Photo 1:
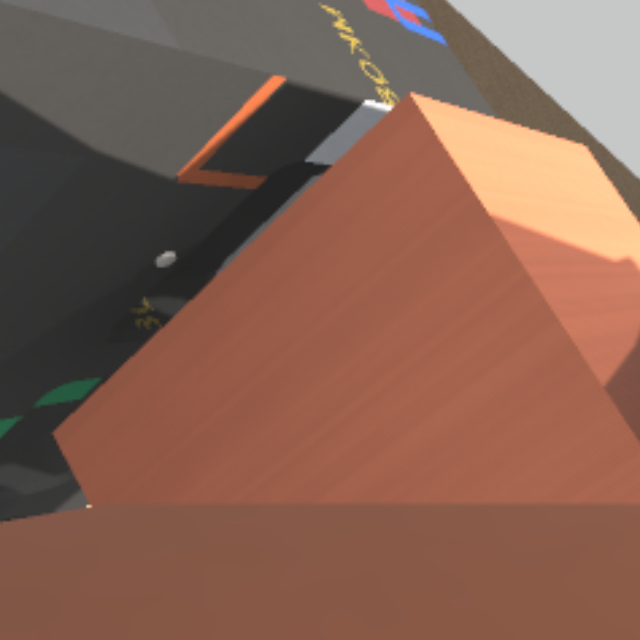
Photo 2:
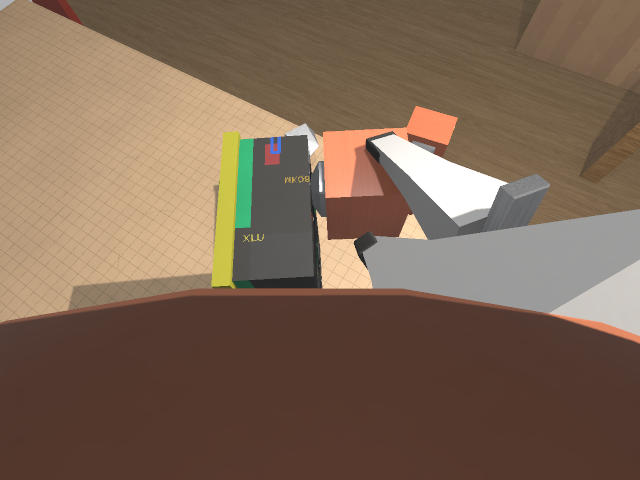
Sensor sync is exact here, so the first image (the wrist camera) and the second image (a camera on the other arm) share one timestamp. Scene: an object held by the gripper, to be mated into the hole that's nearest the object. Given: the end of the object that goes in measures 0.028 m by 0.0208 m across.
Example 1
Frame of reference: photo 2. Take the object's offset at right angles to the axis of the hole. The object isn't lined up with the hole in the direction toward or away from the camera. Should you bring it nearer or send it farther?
Farther
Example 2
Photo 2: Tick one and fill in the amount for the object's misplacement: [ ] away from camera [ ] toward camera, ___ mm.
Toward camera, 5.8 mm
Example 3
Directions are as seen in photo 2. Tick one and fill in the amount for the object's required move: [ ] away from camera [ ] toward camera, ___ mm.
Away from camera, 5.8 mm
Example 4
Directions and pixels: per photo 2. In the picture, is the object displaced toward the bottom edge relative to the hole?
No
